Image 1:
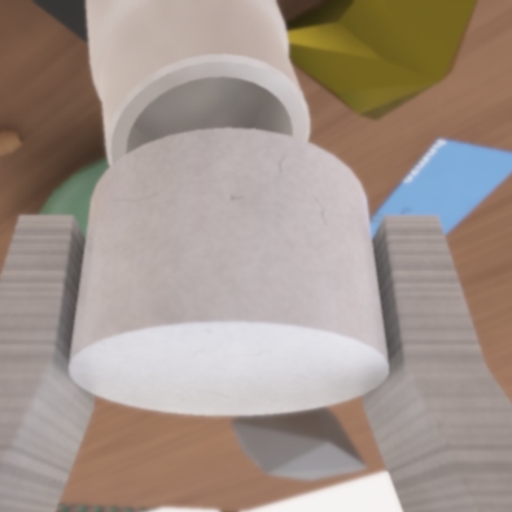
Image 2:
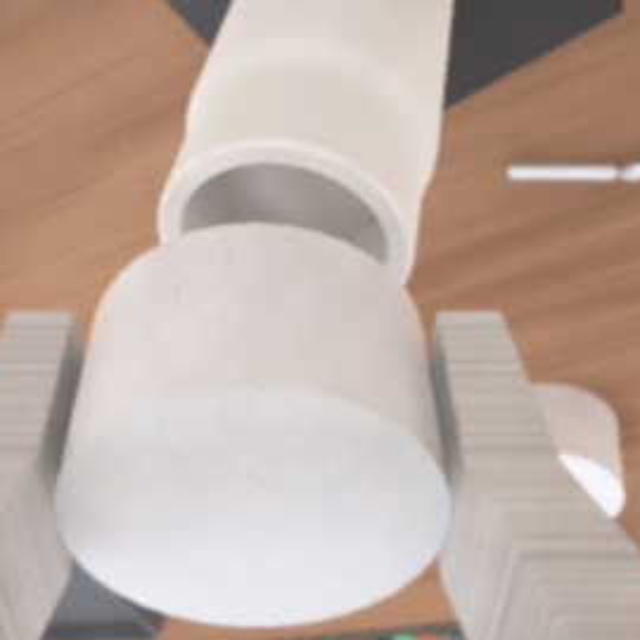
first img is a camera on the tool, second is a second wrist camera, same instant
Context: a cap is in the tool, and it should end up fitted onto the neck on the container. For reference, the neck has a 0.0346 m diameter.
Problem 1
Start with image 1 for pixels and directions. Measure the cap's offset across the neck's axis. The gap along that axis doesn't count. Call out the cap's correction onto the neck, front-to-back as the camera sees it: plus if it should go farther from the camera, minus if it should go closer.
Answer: +1.7 mm

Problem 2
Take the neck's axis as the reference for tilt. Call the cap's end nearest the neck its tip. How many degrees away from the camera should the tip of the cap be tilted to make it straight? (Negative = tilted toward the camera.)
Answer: 4°

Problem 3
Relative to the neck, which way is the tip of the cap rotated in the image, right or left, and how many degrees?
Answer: Right, 11 degrees

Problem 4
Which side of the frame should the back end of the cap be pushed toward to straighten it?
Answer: Right
